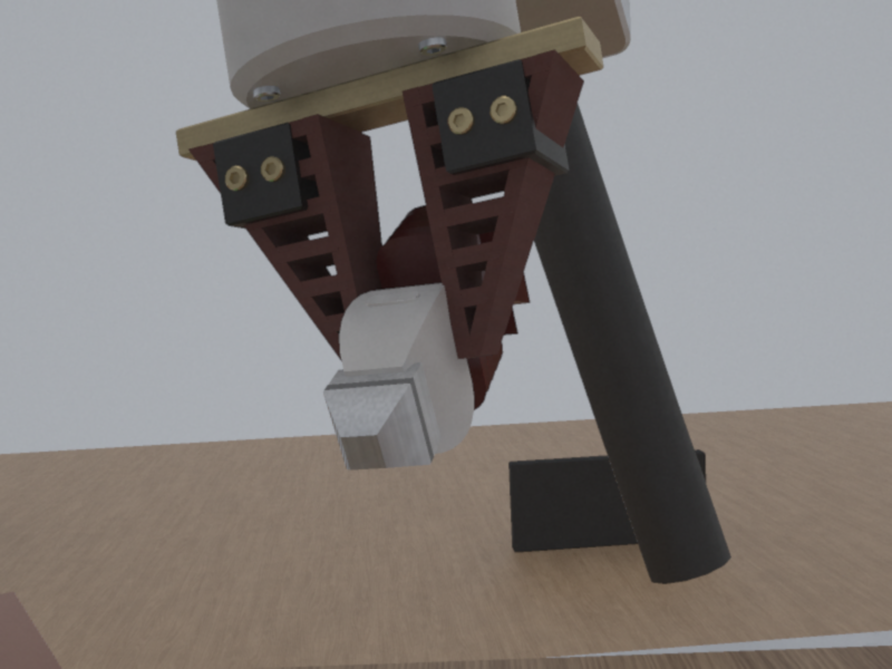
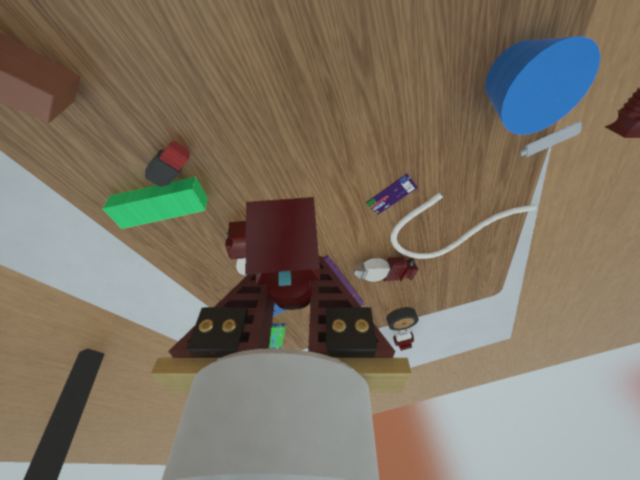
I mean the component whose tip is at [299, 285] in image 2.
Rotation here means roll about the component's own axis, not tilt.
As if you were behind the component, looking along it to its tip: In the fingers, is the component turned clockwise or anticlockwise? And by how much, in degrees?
anticlockwise, 5 degrees
